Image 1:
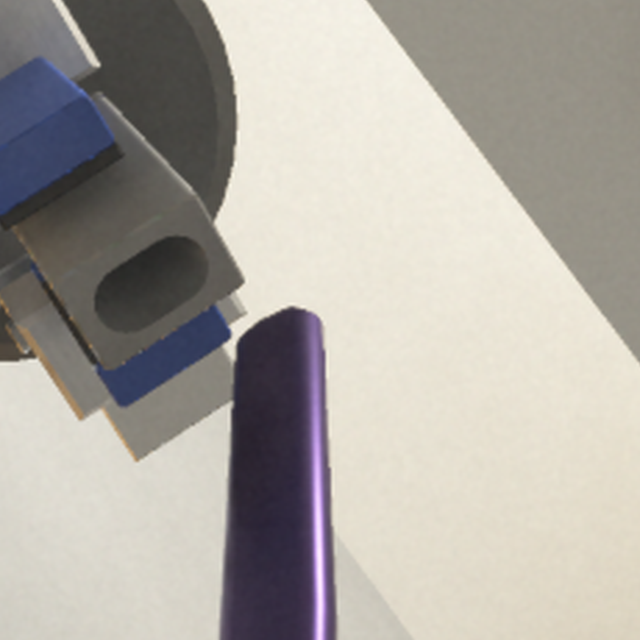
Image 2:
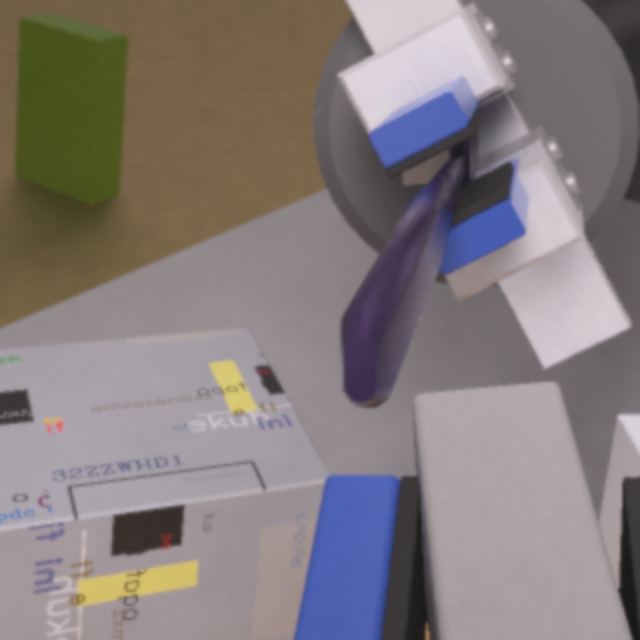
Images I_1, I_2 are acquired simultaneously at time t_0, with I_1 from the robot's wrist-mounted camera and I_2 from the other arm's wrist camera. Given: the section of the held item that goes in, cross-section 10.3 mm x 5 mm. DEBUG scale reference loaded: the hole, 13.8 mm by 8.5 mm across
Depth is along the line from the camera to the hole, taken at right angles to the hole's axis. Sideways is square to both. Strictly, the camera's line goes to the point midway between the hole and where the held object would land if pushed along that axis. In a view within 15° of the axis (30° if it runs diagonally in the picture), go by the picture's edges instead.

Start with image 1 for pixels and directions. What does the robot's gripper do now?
Tilt the held item's rear end 17 deg right and 13 deg away from the camera, pivoting on its leading end. Move the held item 0.81 cm left and 1.25 cm towards the camera. Then guide it straight in.
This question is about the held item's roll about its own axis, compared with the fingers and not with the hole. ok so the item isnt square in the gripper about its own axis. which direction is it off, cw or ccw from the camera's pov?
ccw
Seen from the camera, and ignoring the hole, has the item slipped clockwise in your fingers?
No
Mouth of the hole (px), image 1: (151, 284)
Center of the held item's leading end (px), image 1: (279, 324)
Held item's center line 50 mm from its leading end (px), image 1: (277, 574)
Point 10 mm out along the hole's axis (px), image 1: (180, 321)
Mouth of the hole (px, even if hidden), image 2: (487, 466)
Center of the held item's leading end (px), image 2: (359, 369)
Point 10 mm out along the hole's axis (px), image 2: (474, 398)
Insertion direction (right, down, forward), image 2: [0.13, 0.41, -0.90]
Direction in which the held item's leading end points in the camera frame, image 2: [-0.06, 0.09, -0.99]
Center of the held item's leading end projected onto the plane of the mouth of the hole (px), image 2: (361, 393)
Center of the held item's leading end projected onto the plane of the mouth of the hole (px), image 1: (268, 311)
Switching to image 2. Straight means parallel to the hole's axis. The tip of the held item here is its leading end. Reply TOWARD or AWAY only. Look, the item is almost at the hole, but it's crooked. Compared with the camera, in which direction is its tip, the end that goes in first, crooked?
TOWARD
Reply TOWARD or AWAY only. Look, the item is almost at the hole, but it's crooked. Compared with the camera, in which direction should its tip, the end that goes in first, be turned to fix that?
AWAY
